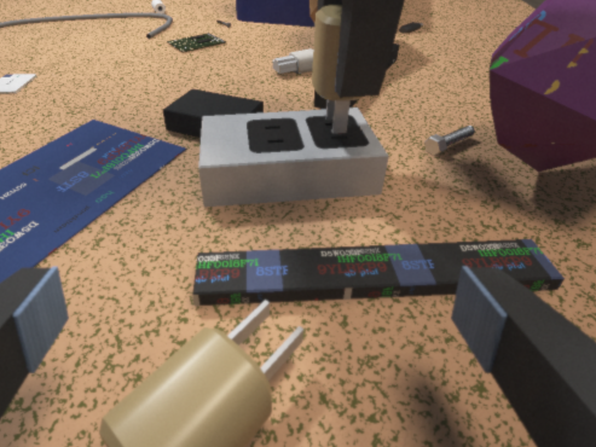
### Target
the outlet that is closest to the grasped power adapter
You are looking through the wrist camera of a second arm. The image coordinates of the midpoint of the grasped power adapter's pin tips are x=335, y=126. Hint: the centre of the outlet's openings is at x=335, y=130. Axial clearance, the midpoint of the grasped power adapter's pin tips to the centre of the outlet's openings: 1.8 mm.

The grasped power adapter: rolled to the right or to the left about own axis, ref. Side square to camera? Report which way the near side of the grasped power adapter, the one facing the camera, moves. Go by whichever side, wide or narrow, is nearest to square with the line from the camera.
right

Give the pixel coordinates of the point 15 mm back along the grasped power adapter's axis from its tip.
x=338, y=96

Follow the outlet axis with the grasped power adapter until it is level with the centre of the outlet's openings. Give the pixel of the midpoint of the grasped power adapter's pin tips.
x=335, y=129

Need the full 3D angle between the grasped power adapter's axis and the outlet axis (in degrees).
0°
